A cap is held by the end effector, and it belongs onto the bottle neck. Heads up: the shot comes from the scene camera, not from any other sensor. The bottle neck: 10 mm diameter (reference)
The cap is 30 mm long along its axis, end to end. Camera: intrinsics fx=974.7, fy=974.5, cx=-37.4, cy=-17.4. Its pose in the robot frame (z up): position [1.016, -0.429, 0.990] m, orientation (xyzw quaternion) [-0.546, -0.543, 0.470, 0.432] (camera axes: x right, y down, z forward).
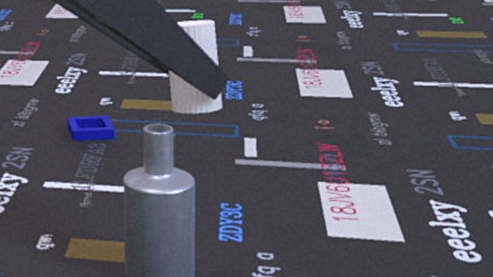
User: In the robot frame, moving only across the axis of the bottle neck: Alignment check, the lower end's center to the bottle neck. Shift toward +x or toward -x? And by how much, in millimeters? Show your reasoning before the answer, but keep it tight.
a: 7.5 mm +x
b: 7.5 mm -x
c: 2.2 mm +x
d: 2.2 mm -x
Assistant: Move to the right ≈ -13.2 mm, along [0.18, 0.98, 0.00]
Move away from the viewer ≈ -10.1 mm, along [-0.98, 0.18, 0.00]
x: -13.2 × 0.18 + -10.1 × -0.98 = 7.5 mm
Answer: a
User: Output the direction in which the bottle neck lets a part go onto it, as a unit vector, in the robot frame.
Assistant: [0.00, 0.00, -1.00]
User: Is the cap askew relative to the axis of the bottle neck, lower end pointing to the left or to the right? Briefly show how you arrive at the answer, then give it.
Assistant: Lower end at [197, 108]
30 mm back along its center line: [189, 23]
If it were straight, that would be at [197, 25]
The difference has a component of 7.9 px to the left
At about 2.96 px/mm, that's 7.9 / 2.96 = 2.7 mm
Its upper end leans asin(2.7 / 30) = 5° that way, so its lower end points to the right
Answer: Right
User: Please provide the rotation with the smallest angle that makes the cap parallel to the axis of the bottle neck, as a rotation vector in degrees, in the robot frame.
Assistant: [-4, 9, 0]
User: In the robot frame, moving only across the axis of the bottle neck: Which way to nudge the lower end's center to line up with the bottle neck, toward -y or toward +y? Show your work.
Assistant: Move to the right ≈ -13.2 mm, along [0.18, 0.98, 0.00]
Move away from the viewer ≈ -10.1 mm, along [-0.98, 0.18, 0.00]
y: -13.2 × 0.98 + -10.1 × 0.18 = -14.8 mm
Answer: -y
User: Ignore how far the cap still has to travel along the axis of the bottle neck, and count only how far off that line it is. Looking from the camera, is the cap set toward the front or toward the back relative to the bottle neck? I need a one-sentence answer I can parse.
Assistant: It is set toward the back.
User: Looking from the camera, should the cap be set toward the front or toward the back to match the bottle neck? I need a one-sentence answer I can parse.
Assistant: It should be set toward the front.
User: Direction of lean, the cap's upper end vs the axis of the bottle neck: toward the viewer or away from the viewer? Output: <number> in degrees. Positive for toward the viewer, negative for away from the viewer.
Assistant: -8
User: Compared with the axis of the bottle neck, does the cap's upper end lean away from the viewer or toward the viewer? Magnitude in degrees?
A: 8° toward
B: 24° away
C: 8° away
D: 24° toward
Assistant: C
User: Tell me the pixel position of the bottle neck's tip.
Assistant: [158, 128]
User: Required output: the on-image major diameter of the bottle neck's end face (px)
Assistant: 30 px
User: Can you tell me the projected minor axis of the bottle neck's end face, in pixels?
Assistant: 10 px
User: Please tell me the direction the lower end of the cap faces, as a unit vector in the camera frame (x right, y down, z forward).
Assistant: [0.10, 0.99, 0.03]
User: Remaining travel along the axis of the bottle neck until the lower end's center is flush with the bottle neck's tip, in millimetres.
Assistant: 4.1 mm
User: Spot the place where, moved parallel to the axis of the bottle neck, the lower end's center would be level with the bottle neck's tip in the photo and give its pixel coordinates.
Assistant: [197, 119]
